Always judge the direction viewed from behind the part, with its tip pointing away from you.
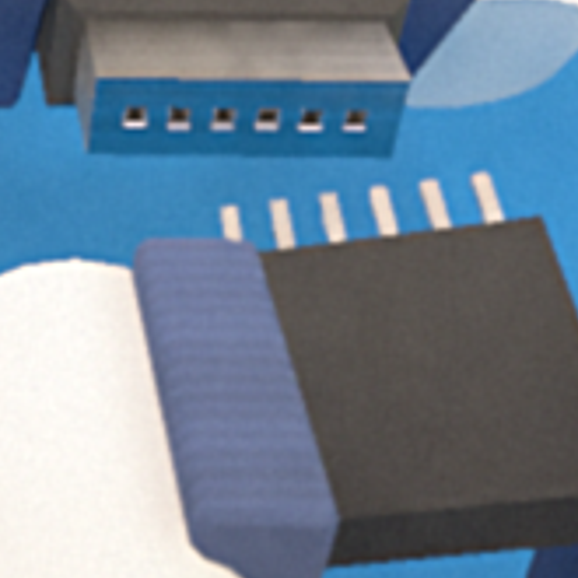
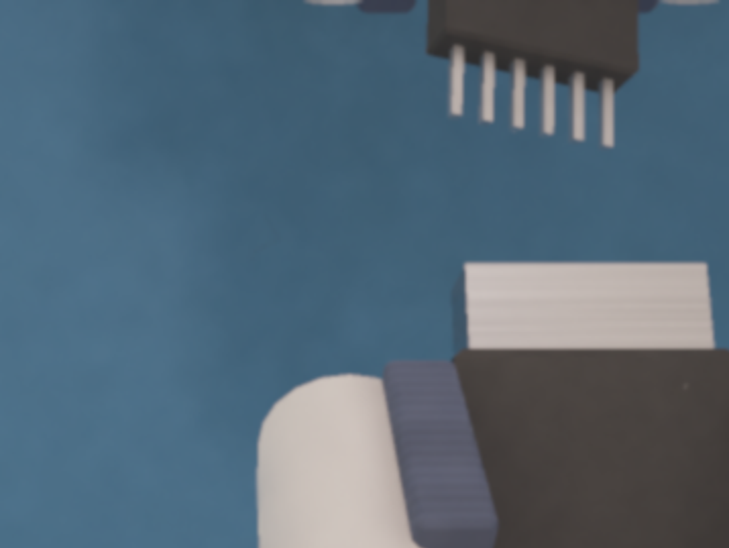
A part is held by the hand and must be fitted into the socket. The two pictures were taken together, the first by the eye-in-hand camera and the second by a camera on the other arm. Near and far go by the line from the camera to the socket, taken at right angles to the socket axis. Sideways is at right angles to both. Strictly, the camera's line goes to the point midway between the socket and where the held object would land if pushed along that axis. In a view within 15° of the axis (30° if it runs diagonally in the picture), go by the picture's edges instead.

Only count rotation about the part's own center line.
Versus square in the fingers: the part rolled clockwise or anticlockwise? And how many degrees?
anticlockwise, 13°
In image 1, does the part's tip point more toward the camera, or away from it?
away
